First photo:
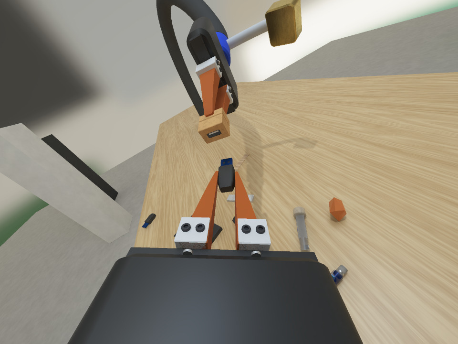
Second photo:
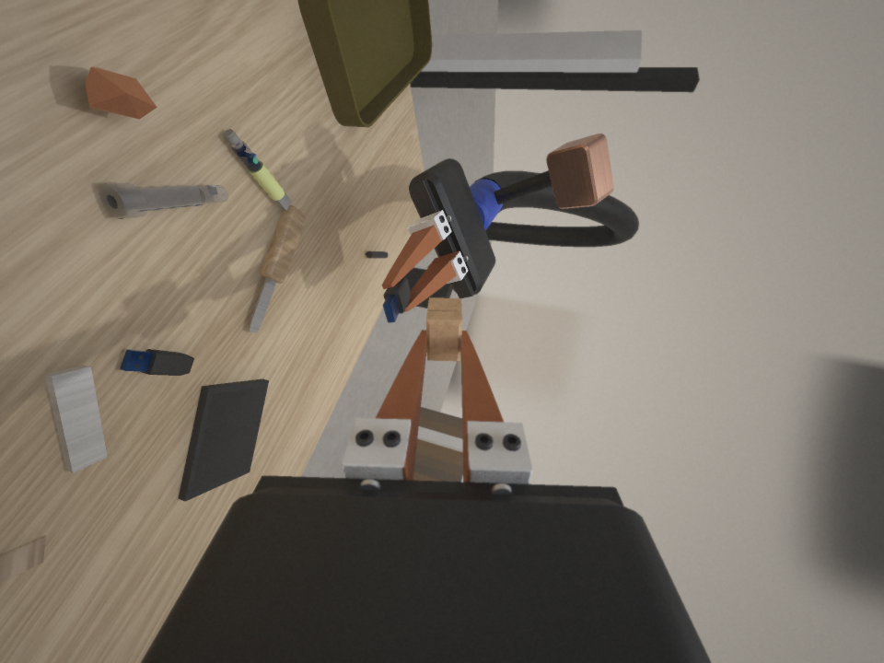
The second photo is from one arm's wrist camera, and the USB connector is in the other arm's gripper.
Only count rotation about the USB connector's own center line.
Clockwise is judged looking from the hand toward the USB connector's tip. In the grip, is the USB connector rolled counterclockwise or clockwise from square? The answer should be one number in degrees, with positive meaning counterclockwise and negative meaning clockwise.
15
